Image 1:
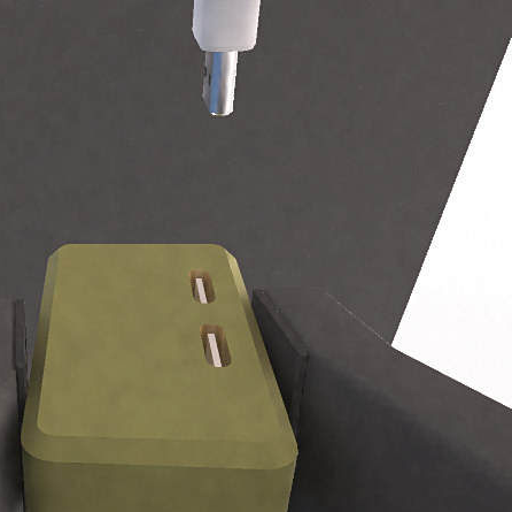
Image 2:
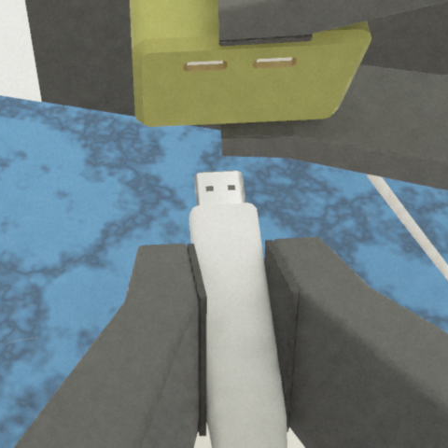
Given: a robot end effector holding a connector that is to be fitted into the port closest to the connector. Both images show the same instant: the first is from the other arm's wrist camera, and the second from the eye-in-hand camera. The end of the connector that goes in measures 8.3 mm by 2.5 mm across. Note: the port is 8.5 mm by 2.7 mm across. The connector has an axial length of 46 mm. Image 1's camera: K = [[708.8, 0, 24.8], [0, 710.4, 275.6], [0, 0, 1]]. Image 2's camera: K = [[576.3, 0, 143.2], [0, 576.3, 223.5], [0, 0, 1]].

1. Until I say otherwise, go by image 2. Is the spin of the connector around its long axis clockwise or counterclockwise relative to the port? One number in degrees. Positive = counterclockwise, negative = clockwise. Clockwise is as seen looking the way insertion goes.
0
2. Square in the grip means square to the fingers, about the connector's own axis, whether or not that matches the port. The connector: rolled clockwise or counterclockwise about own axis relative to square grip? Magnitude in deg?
0°
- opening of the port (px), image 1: (201, 285)
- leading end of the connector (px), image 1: (216, 105)
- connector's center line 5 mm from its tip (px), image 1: (220, 60)
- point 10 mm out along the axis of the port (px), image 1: (207, 214)
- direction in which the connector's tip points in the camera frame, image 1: [0.05, 0.87, 0.49]
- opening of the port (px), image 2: (205, 66)
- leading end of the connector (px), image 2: (217, 174)
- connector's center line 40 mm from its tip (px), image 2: (246, 420)
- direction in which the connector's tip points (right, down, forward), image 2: [-0.05, -0.90, 0.42]
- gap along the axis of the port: 23.5 mm
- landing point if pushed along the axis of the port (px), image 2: (205, 66)
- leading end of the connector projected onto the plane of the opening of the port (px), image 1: (201, 285)
